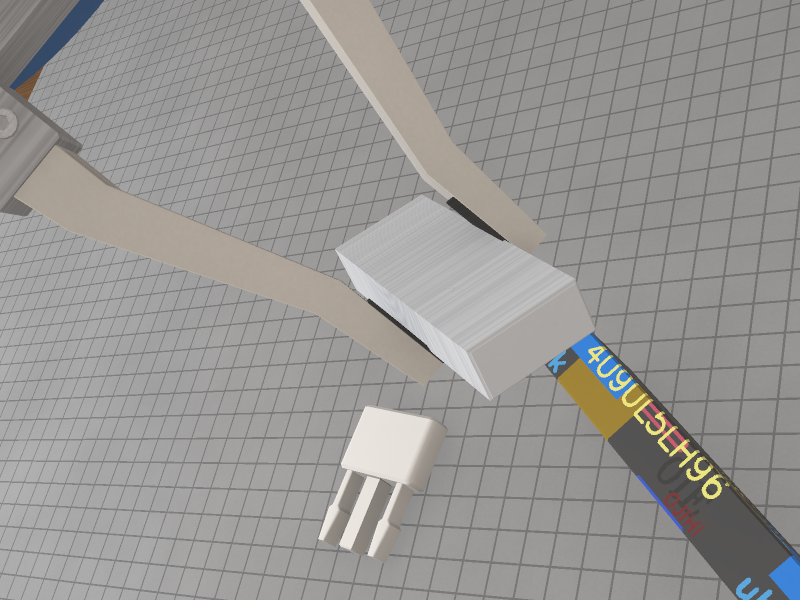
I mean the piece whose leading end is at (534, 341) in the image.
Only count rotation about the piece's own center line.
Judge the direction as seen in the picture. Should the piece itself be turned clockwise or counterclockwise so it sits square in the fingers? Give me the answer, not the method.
Counterclockwise

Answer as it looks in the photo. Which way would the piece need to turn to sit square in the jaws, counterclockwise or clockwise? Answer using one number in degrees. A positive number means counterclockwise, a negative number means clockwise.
21
